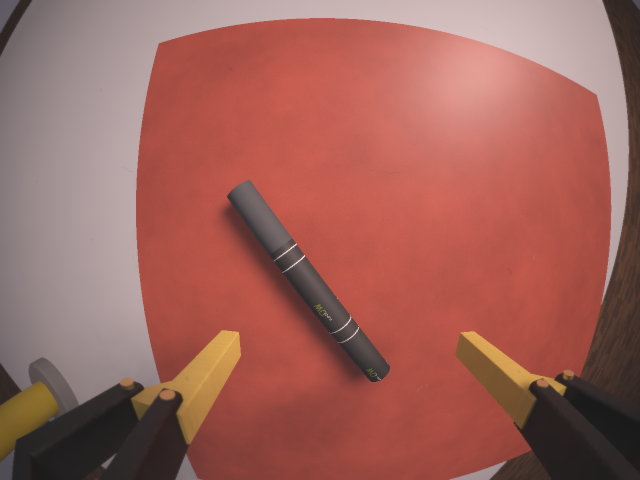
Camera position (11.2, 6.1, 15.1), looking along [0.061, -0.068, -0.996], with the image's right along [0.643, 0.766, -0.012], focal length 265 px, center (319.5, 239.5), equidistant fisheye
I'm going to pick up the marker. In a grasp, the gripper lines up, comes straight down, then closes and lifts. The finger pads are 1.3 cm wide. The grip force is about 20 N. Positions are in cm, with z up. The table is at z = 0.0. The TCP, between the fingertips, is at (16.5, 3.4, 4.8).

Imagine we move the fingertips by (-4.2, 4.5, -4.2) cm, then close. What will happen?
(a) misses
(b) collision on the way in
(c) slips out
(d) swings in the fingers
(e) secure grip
b

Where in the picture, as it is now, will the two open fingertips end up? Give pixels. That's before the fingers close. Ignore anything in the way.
(270, 206) and (444, 213)

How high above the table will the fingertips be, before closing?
0.6 cm

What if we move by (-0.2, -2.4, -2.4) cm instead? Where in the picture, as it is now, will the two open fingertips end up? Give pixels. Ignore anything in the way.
(221, 344) and (402, 351)

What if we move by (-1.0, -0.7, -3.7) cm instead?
(239, 309) and (413, 313)

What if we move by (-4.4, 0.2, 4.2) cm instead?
(116, 290) and (462, 309)

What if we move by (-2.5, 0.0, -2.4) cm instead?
(221, 288) and (414, 294)
